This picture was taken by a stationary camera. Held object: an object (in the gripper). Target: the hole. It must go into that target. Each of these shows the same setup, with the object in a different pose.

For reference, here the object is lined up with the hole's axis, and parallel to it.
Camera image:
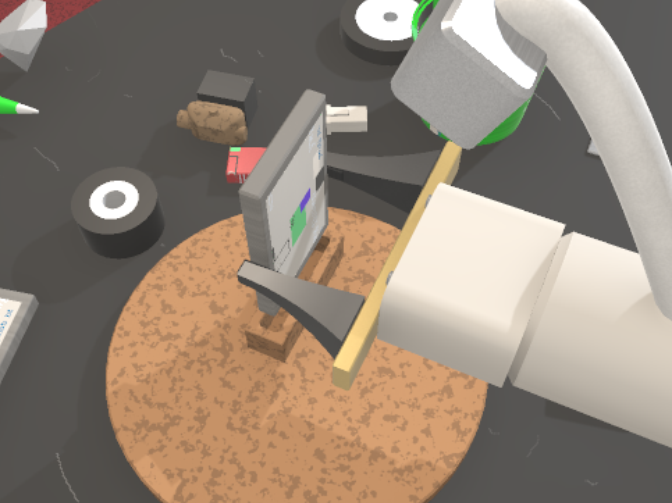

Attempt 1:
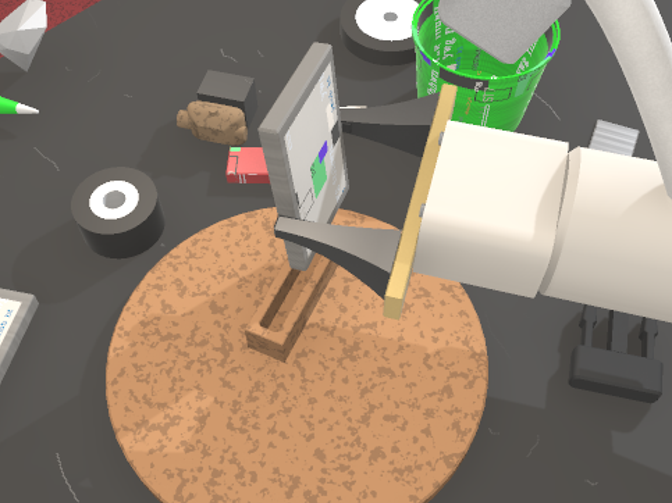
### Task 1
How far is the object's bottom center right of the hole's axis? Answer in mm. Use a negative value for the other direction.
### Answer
11
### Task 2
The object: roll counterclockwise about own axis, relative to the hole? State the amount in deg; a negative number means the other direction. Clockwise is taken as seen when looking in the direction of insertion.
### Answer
3
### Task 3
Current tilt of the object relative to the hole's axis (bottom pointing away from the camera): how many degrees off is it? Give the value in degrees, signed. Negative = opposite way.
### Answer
-6
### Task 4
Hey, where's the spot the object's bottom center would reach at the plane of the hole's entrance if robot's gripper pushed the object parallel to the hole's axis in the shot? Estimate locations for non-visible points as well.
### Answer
(321, 237)

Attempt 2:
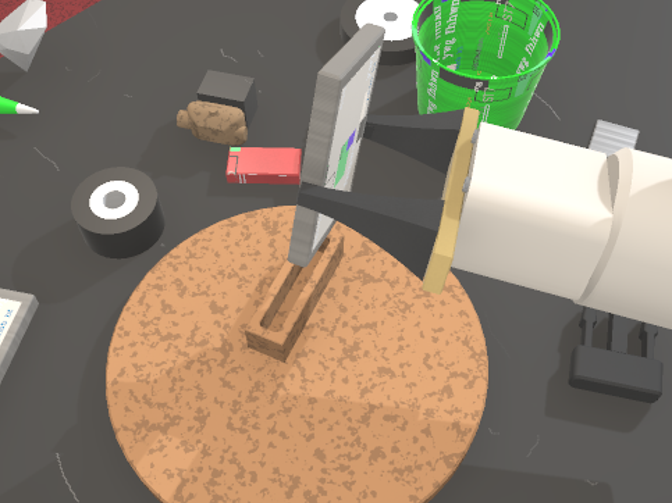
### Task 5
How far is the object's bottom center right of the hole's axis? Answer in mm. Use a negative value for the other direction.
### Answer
10
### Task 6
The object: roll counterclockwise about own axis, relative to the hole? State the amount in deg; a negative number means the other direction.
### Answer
4
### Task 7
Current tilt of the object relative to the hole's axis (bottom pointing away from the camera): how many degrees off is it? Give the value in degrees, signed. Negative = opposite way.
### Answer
-18
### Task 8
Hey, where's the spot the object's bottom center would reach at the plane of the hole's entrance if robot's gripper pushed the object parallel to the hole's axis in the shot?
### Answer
(320, 276)

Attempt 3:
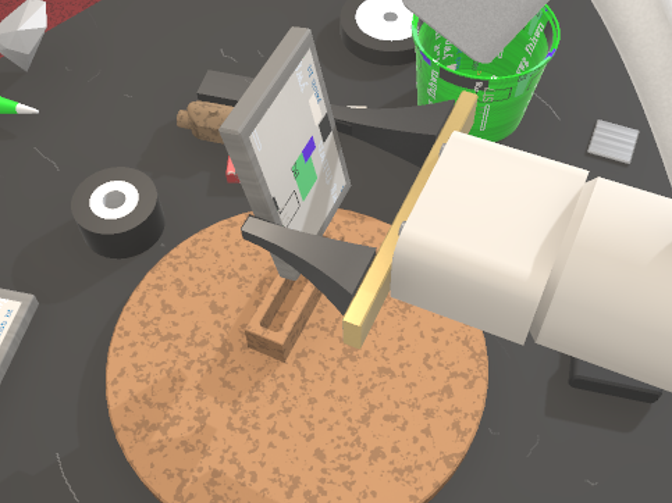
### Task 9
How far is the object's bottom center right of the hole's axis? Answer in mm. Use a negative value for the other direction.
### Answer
9
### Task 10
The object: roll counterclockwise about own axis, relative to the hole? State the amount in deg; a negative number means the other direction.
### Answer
0
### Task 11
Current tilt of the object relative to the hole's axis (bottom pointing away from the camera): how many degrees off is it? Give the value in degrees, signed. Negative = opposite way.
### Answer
-5
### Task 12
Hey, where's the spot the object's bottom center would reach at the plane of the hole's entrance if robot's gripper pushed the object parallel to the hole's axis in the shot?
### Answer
(318, 276)

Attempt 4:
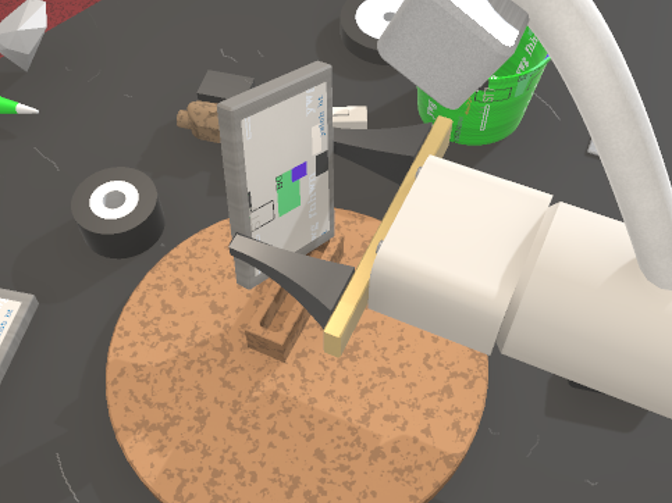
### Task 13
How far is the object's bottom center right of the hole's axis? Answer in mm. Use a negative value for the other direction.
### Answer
-2
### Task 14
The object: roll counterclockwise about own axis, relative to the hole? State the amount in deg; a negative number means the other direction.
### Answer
-16
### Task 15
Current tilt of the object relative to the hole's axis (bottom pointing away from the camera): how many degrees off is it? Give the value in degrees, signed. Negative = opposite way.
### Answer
-21
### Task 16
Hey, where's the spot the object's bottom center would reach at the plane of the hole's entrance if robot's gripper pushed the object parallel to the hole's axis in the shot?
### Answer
(289, 280)

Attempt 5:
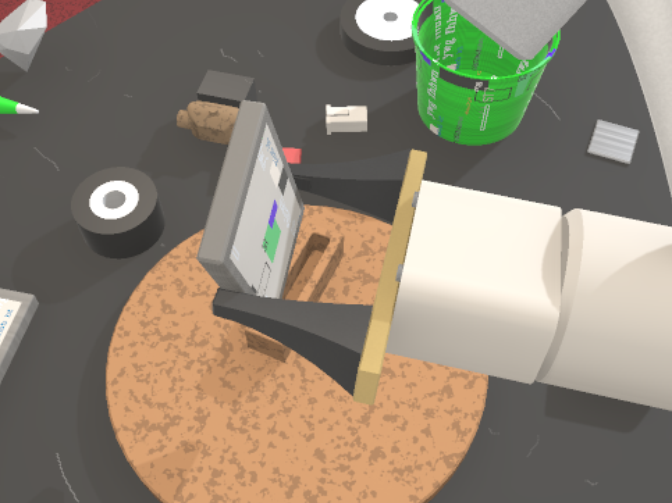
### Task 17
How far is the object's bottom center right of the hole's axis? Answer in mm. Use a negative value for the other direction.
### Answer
-5
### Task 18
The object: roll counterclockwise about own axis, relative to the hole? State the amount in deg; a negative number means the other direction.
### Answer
11
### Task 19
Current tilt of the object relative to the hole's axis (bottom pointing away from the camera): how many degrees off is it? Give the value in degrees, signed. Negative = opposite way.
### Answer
13
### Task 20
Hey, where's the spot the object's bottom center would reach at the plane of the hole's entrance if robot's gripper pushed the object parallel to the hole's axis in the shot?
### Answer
(285, 316)

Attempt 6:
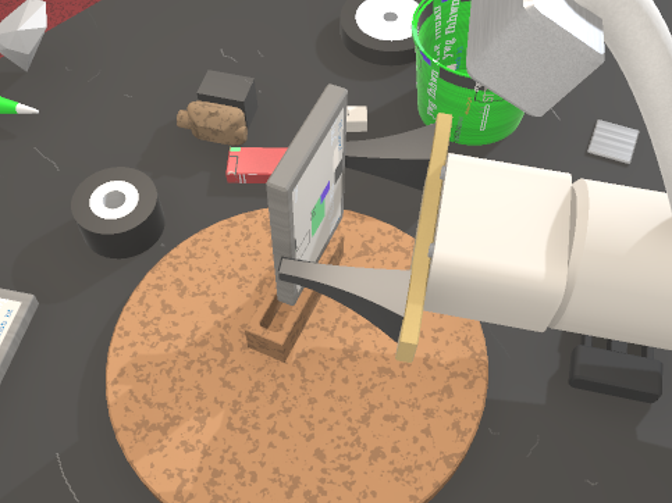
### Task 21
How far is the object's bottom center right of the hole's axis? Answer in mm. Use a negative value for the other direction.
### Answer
7
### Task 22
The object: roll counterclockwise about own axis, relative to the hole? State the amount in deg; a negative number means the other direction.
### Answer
1
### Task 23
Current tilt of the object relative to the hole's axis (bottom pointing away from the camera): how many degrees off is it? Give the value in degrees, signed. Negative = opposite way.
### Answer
1
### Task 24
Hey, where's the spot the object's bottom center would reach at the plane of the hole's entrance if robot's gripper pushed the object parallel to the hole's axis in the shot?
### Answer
(311, 265)

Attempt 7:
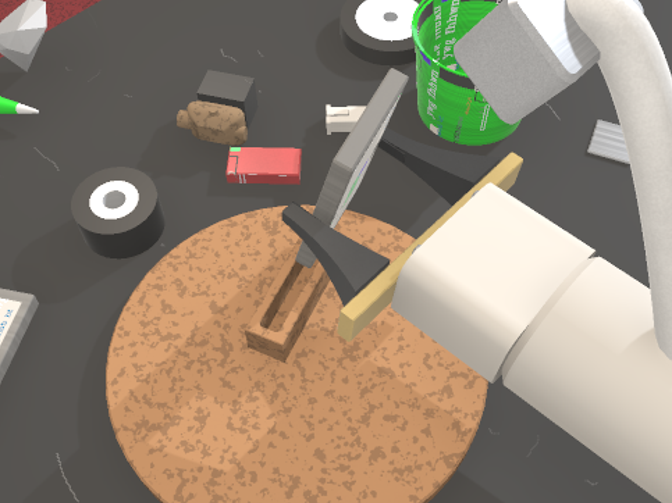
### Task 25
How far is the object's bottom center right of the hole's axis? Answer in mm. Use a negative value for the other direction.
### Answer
14
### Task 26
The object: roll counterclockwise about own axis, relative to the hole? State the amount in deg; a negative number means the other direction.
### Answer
-1
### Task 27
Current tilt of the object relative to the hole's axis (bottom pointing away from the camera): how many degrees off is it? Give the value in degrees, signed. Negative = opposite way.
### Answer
7
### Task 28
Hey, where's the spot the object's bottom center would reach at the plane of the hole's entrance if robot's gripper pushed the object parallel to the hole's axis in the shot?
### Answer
(328, 226)
